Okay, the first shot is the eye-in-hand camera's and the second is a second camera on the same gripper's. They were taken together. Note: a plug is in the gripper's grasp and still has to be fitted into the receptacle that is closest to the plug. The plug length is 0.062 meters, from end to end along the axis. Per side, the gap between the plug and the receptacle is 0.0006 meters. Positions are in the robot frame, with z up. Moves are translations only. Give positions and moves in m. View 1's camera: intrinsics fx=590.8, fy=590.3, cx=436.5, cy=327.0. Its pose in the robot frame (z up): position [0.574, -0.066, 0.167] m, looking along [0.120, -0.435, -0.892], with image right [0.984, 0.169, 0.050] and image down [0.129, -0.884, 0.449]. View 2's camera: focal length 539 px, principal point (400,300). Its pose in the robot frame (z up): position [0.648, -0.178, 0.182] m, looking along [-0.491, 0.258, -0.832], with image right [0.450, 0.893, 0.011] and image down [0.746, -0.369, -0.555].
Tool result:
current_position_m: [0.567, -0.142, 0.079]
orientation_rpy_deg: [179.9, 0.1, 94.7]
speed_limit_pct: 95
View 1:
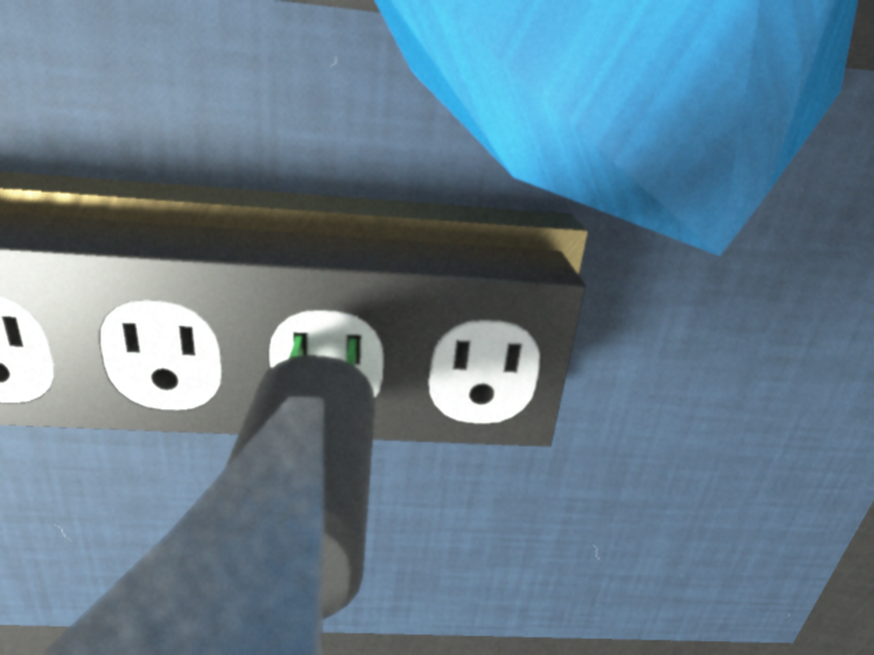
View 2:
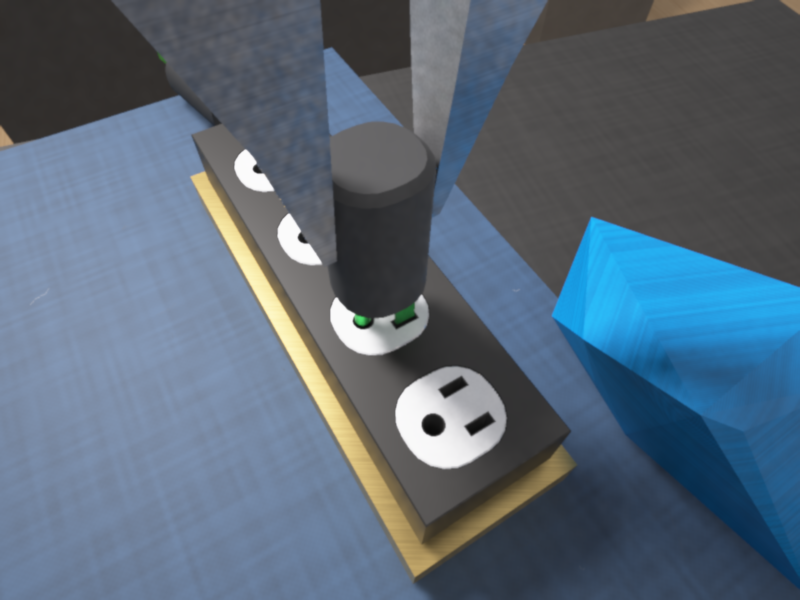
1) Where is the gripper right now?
[0.567, -0.142, 0.079]
